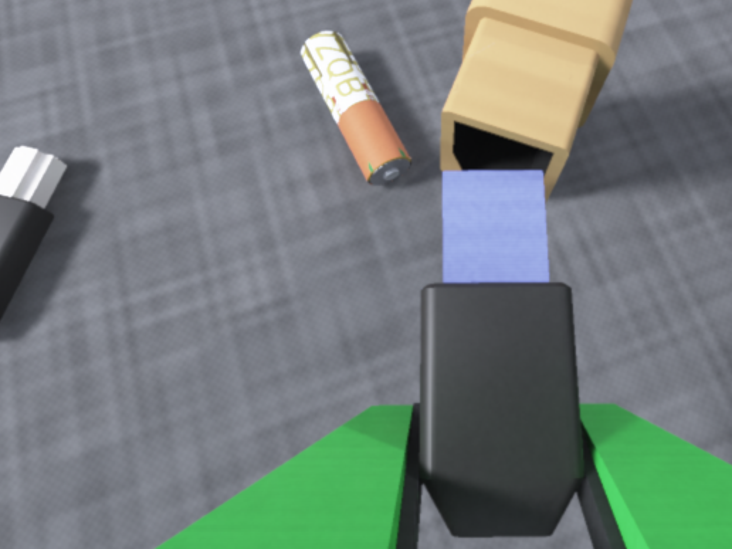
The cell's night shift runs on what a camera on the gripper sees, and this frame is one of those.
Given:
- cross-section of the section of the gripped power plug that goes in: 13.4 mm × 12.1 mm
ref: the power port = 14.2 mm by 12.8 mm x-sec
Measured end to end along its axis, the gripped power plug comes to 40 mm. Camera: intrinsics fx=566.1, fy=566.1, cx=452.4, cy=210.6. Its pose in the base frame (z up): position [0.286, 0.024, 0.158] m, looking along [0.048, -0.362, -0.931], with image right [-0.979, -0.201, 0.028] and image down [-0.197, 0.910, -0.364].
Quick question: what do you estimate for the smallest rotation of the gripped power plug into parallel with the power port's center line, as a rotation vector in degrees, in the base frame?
[5, -1, -20]

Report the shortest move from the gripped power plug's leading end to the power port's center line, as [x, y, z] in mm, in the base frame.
[0.1, 0.0, 0.7]

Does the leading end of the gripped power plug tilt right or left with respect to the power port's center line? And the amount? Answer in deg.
left, 20.3 degrees

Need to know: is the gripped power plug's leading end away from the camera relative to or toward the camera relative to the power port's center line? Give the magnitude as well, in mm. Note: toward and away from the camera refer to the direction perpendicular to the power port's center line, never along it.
away, 0.7 mm

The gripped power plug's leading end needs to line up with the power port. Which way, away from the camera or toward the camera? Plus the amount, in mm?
toward, 0.7 mm

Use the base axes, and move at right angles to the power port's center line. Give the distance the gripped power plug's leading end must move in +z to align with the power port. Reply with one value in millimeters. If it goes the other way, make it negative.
0.7

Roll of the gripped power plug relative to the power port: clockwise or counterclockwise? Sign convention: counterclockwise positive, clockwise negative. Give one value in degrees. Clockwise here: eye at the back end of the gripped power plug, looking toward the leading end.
1.0

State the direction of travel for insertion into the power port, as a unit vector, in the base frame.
[-0.14, -0.99, 0.00]

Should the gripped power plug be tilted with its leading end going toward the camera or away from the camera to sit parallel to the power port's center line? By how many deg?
away, 3.9 degrees
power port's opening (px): (497, 162)
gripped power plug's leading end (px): (489, 187)
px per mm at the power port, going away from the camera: 3.4
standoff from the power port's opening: 3.6 mm
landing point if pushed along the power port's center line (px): (497, 164)
